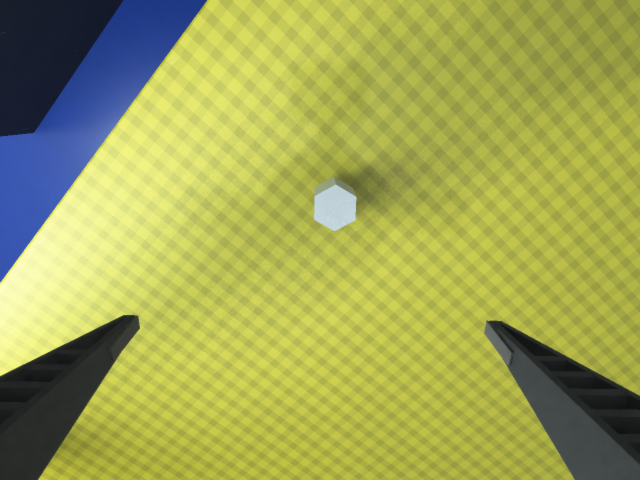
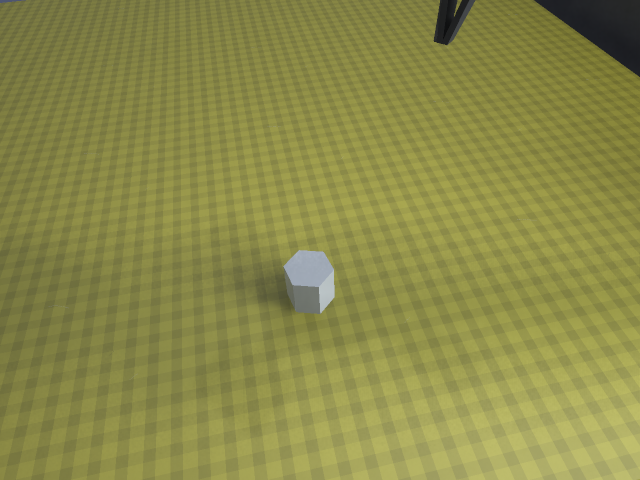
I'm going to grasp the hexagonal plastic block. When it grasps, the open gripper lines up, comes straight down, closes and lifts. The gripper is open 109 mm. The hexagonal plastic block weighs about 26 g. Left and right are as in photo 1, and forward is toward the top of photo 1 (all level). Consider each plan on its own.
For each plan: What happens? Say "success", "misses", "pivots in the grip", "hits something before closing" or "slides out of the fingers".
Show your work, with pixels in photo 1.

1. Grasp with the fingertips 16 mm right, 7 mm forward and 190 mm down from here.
Open fingertips: (264, 184) and (408, 186)
Their height above the table: 25 mm
Way in: clear.
The fingers overlap it by 9 mm from their tips.
They meet a corner or a slope.
That's too steep for friction to hold.
Answer: slides out of the fingers

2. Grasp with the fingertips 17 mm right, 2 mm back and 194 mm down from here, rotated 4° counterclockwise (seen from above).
Open fingertips: (267, 198) and (407, 192)
Their height above the table: 22 mm
Way in: clear.
The fingers overlap it by 13 mm from their tips.
Width at the pads: 31 mm
Once gripped, the pads press on it head-on.
Weight: about 26 g
Center of mass: (334, 203), 7 mm horizontally from the middle of where it's gripped
The pads can hold that.
Answer: success

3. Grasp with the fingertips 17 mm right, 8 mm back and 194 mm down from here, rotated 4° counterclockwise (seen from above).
Open fingertips: (267, 207) and (406, 201)
Their height above the table: 22 mm
Way in: clear.
The fingers overlap it by 12 mm from their tips.
Width at the pads: 31 mm
Once gripped, the pads press on it head-on.
Weight: about 26 g
Center of mass: (334, 203), 0 mm horizontally from the middle of where it's gripped
The pads can hold that.
Answer: success

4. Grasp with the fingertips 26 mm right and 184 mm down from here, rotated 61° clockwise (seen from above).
Open fingertips: (316, 130) and (379, 257)
Their height above the table: 32 mm
Way in: clear.
The fingers overlap it by 3 mm from their tips.
They meet a corner or a slope.
That's too steep for friction to hold.
Answer: slides out of the fingers

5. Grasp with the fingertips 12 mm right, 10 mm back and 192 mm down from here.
Open fingertips: (260, 206) and (401, 207)
Their height above the table: 24 mm
Way in: clear.
The fingers overlap it by 11 mm from their tips.
Width at the pads: 30 mm
Once gripped, the pads press on it head-on.
Weight: about 26 g
Center of mass: (334, 203), 2 mm horizontally from the middle of where it's gripped
The pads can hold that.
Answer: success

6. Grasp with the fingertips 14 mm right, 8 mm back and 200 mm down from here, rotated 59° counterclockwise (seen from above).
Open fingertips: (298, 256) and (372, 142)
Their height above the table: 16 mm
Way in: clear.
The fingers overlap it by 19 mm from their tips.
Width at the pads: 30 mm
Once gripped, the pads press on it head-on.
Weight: about 26 g
Center of mass: (334, 203), 1 mm horizontally from the middle of where it's gripped
The pads can hold that.
Answer: success

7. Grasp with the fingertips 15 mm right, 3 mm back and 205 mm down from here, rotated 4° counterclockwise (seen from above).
Open fingertips: (266, 197) and (402, 191)
Their height above the table: 11 mm
Way in: clear.
The fingers overlap it by 24 mm from their tips.
Width at the pads: 31 mm
Once gripped, the pads press on it head-on.
Weight: about 26 g
Center of mass: (334, 203), 6 mm horizontally from the middle of where it's gripped
The pads can hold that.
Answer: success

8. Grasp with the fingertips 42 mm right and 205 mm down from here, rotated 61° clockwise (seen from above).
Open fingertips: (337, 128) and (395, 247)
Their height above the table: 10 mm
Way in: clear.
Between the pads: nothing. They close 8 mm to the side of it.
Answer: misses
